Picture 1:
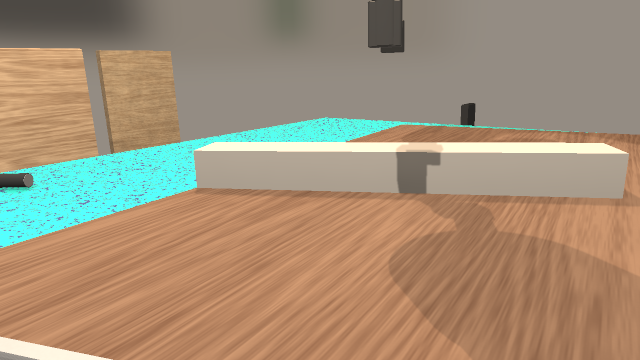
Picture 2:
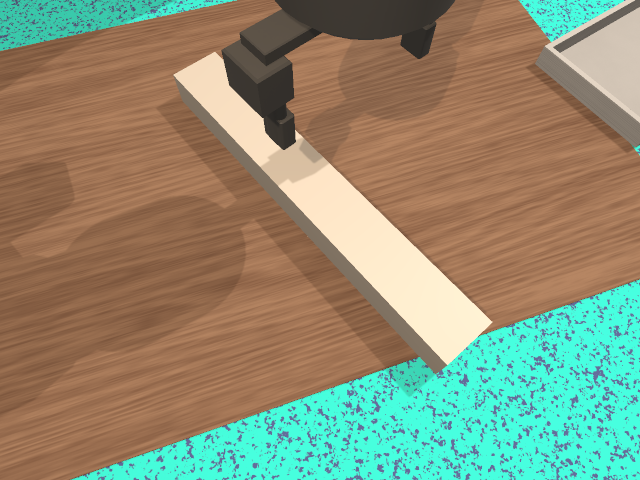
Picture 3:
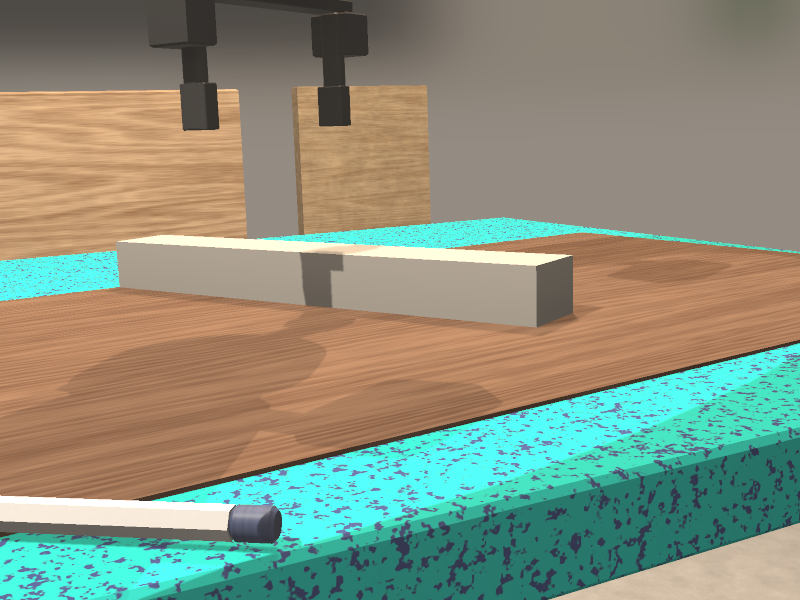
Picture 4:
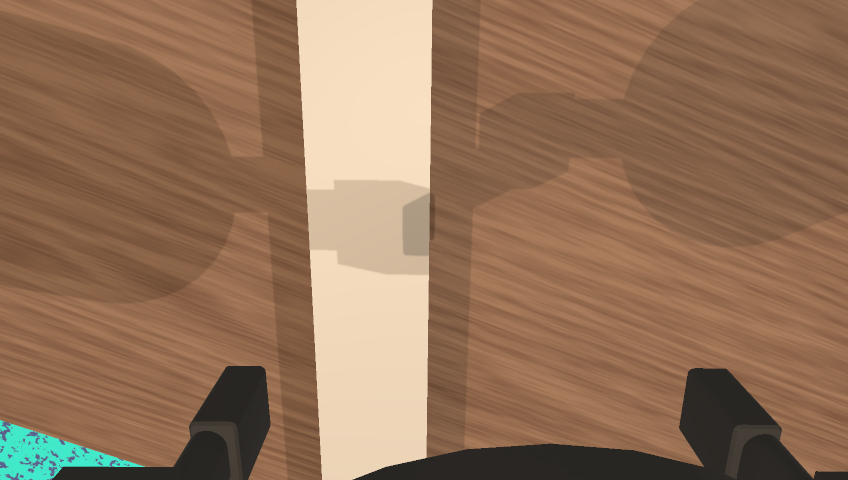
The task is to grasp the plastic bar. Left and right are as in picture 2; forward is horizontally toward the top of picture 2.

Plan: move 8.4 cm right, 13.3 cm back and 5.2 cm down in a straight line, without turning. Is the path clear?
Yes
